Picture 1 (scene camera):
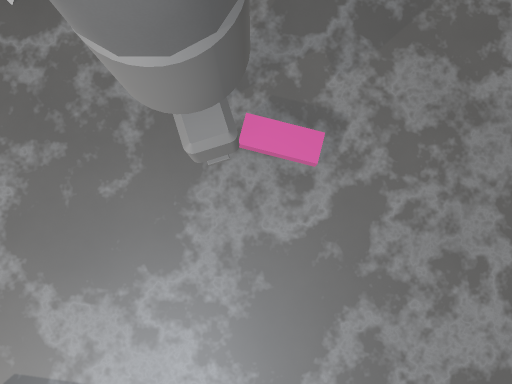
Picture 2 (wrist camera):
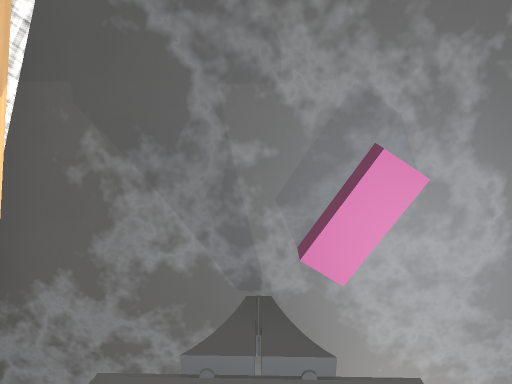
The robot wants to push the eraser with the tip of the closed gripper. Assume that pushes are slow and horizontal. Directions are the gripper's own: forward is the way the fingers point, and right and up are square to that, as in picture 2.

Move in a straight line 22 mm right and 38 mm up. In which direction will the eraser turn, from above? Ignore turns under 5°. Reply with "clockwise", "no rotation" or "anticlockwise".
clockwise

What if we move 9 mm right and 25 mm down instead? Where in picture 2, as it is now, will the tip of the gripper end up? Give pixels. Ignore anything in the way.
[275, 346]

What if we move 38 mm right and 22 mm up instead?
[340, 265]

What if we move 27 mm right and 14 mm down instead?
[313, 329]

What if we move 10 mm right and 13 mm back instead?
[281, 321]

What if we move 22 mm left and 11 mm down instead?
[213, 323]
